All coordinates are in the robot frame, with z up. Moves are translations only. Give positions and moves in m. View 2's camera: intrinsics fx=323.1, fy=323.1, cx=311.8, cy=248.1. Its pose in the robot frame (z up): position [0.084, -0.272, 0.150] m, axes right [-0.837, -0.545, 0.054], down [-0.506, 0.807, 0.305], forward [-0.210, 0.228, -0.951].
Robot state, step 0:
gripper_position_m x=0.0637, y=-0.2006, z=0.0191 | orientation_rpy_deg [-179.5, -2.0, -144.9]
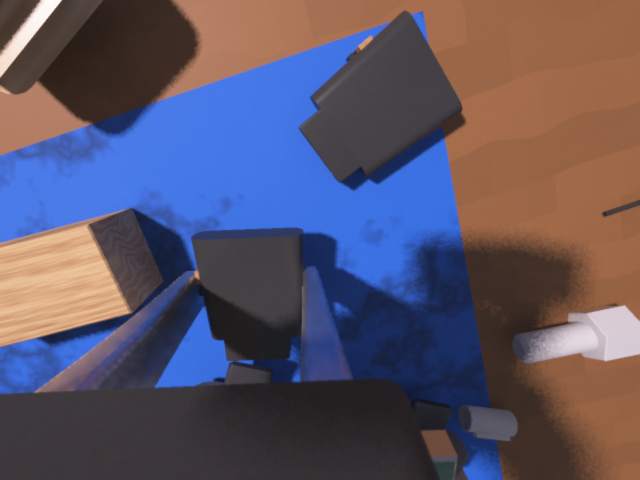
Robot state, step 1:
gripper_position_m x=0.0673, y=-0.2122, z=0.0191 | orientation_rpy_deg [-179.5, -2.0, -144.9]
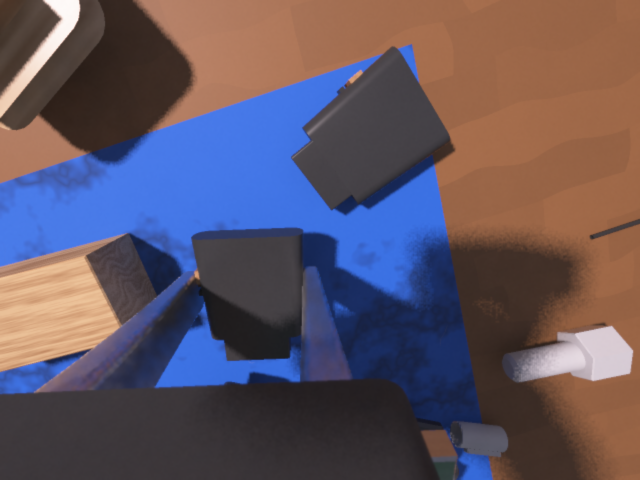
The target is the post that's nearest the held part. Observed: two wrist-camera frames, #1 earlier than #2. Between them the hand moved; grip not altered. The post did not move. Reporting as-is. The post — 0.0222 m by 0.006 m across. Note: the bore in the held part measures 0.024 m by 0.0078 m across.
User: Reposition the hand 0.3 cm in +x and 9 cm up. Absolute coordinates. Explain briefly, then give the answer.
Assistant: Now at x=0.0673, y=-0.2122, z=0.0191
Move by x=0.0030, y=0.0000, z=0.0900
x: 0.0673 + 0.0030 = 0.0703
y: -0.2122 + 0.0000 = -0.2122
z: 0.0191 + 0.0900 = 0.1091
Final answer: x=0.0703, y=-0.2122, z=0.1091

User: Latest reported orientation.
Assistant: [-179.5, -2.0, -144.9]

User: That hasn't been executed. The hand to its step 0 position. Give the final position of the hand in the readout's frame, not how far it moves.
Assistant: x=0.0637, y=-0.2006, z=0.0191
